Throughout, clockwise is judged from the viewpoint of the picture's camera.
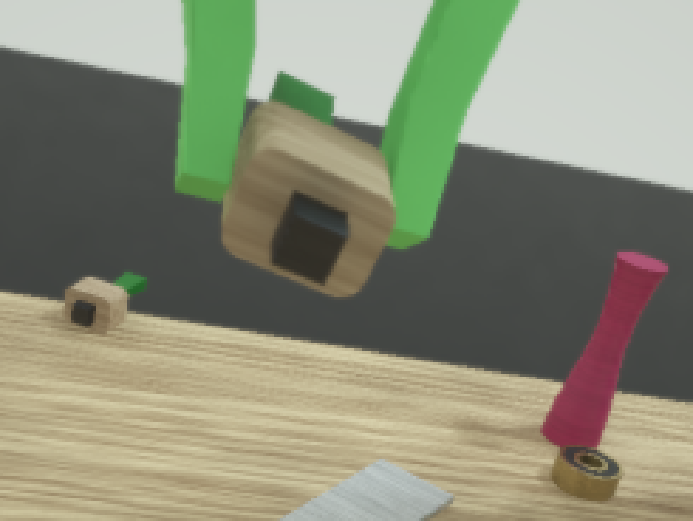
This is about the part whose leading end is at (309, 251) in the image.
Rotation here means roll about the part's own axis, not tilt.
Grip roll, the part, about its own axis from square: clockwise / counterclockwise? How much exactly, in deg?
8° clockwise
